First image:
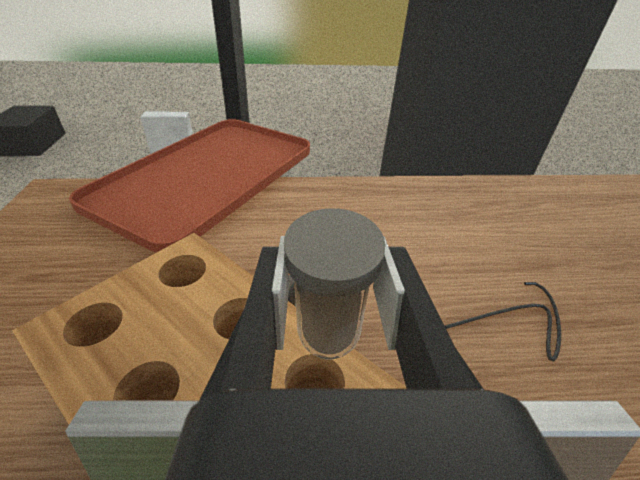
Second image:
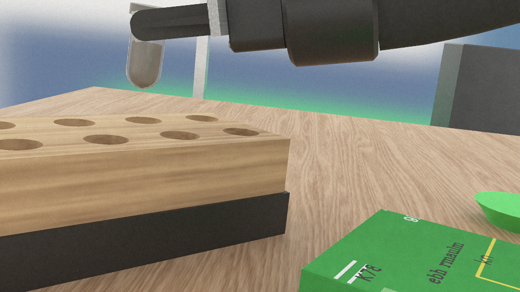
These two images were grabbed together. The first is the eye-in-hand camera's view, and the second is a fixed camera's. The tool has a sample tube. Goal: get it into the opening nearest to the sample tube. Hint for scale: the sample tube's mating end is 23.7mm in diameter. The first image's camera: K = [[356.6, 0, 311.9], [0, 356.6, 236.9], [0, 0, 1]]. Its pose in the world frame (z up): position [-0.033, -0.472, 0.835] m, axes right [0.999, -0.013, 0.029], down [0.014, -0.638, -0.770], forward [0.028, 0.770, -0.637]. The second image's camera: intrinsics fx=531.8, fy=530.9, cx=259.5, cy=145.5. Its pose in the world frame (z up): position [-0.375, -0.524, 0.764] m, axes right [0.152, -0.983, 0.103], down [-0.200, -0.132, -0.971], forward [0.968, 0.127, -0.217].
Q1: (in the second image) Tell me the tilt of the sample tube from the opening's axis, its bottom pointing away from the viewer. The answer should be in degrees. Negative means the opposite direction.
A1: 3
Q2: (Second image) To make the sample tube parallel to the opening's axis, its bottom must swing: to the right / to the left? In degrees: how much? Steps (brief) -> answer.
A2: Bottom at [141, 88]
50 mm back along its center line: [150, 15]
If it were straight, that would be at [145, 14]
The difference has a component of 5.3 px to the right
At about 1.53 px/mm, that's 5.3 / 1.53 = 3.5 mm
Its back end leans asin(3.5 / 50) = 4° that way, so its bottom points to the left
=> 4° right
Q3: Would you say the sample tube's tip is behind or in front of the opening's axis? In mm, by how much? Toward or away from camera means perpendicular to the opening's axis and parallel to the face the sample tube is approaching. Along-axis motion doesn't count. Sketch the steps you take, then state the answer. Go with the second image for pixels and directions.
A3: The second image: bottom at [141, 88], opening at [143, 120]
The first image: bottom at [328, 341], opening at [314, 380]
Let g be the gap along the axis, d the offset away from the second image's camera, and s the offset to the right in the second image
s ≈ -2.6 mm
In the second image it looks 22.1 mm out along the axis: 0.98 g + 0.19 d = 22.1
In the first image it looks 4.2 mm across the axis (right is positive): 0.91 d + 0.42 s = 4.2
Solving: g = 21.4 mm, d = 5.8 mm
=> 5.8 mm behind
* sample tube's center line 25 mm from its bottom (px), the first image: [330, 304]
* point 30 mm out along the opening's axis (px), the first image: [317, 338]
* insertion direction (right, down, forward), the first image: [-0.03, 0.77, 0.64]
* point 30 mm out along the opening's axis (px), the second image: [146, 76]
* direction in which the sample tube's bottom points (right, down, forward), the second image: [-0.18, 0.95, 0.26]
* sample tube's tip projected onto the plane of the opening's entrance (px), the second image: [139, 118]
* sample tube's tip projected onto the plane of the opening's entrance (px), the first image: [325, 370]
